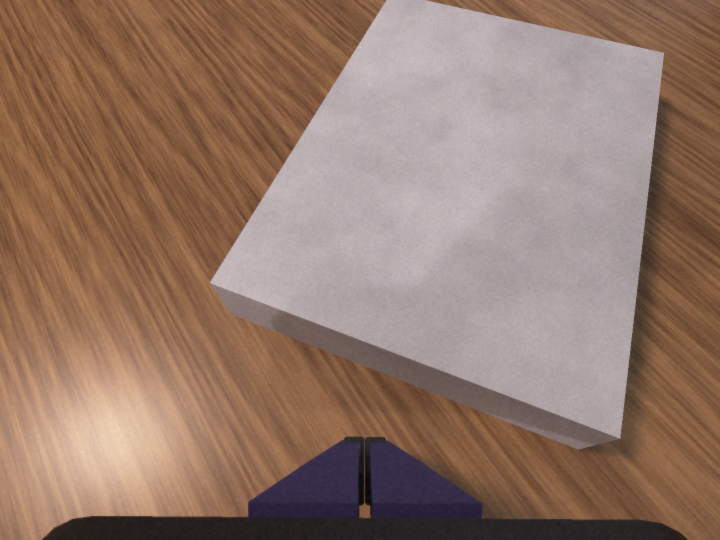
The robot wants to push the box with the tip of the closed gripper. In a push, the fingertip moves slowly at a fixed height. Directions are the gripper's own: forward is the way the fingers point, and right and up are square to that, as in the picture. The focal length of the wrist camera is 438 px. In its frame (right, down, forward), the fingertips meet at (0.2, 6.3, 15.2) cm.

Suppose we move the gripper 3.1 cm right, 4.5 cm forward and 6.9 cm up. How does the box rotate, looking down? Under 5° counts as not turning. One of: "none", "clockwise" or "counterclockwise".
none

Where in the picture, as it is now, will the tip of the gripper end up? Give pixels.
(435, 245)

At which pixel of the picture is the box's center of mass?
(465, 173)

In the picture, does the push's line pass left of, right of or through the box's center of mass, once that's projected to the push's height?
Through it
